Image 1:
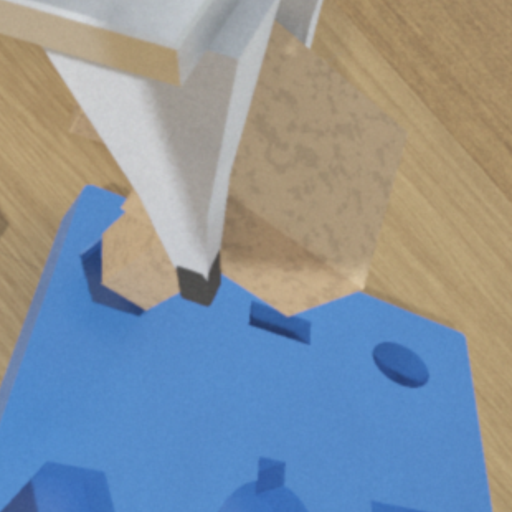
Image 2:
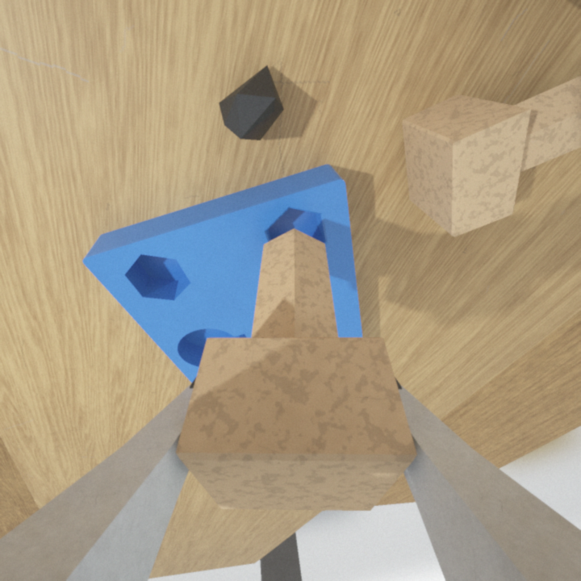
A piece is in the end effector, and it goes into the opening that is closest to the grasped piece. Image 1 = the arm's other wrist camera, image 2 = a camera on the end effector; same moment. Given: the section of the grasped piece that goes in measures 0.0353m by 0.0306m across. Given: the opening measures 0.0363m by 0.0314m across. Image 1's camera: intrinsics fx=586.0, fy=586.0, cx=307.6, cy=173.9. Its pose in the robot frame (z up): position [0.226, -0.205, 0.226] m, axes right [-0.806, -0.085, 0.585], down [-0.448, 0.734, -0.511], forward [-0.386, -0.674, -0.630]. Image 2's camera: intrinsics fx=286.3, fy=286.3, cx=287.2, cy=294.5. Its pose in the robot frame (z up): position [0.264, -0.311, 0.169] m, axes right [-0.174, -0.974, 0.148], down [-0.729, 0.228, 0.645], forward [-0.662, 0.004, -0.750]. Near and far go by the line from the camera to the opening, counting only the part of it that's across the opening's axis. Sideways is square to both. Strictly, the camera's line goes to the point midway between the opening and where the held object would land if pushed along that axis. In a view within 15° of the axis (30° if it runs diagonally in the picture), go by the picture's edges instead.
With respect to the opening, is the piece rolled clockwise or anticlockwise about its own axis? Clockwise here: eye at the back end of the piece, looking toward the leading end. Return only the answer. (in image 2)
clockwise
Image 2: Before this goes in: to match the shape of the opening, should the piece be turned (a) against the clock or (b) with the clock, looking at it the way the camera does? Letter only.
a
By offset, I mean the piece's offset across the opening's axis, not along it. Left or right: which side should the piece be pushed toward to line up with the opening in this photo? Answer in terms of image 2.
right
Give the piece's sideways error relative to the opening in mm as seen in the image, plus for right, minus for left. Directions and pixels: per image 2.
-4.9 mm
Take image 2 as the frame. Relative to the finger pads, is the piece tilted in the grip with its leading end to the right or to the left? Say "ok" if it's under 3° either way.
ok
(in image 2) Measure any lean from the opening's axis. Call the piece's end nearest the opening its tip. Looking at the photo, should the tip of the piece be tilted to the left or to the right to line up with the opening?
To the left.
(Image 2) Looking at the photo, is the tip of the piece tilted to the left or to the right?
To the right.
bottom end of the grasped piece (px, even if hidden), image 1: (144, 261)
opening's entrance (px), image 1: (127, 270)
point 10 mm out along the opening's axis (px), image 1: (138, 259)
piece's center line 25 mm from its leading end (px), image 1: (173, 240)
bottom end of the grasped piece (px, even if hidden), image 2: (294, 257)
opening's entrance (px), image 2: (297, 237)
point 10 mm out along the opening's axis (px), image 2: (300, 246)
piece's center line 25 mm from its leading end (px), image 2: (294, 289)
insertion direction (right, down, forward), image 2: [-0.15, -0.64, 0.75]
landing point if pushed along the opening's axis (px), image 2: (289, 239)
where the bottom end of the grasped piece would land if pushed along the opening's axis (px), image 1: (124, 281)
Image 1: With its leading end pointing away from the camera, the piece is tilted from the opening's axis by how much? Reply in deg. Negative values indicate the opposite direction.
9
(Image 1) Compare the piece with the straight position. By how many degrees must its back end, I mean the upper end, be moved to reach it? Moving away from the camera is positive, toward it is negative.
+9°
